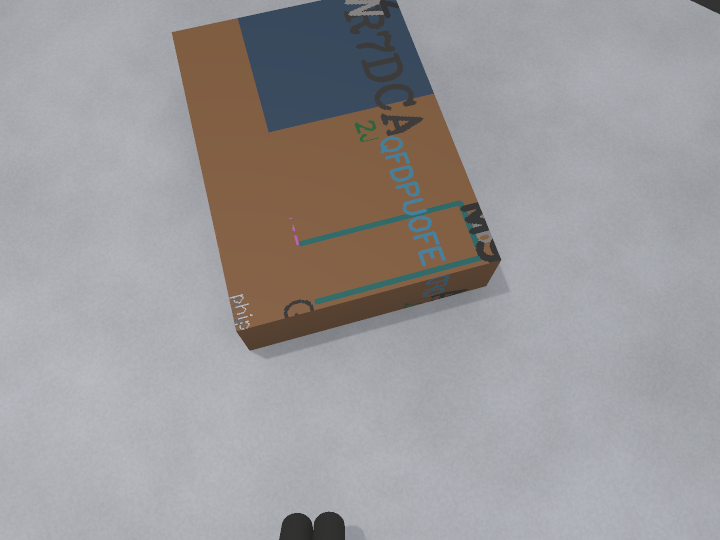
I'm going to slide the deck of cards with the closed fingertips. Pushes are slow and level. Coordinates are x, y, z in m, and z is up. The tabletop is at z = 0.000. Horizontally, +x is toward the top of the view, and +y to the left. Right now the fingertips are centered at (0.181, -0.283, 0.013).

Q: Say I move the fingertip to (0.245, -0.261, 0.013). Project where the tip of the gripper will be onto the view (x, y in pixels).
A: (237, 262)

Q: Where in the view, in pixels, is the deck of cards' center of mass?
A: (324, 155)

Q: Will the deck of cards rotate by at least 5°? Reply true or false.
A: true

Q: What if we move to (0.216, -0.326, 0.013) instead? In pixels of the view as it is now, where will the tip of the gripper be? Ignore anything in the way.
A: (494, 374)

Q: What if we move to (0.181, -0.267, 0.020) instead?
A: (240, 528)
